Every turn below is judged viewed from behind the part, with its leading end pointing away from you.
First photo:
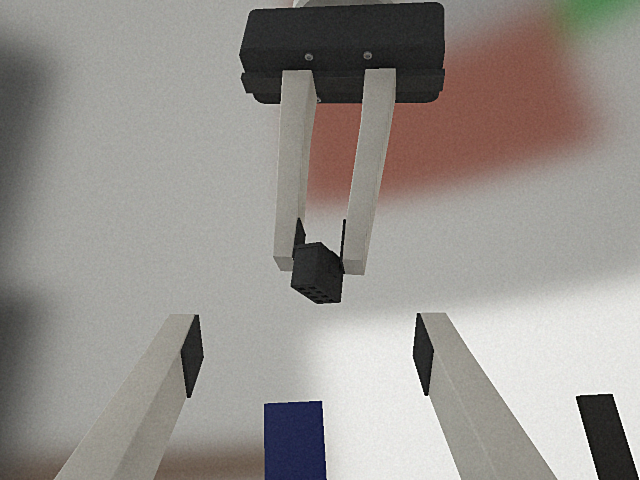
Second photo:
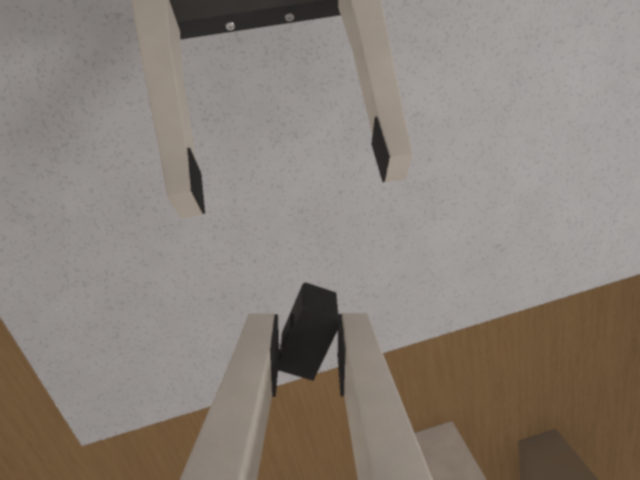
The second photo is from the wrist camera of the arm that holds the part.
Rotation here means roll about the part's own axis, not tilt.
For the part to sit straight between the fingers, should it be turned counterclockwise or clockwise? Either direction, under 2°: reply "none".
Counterclockwise
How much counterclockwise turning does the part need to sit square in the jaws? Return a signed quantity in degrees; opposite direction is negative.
21
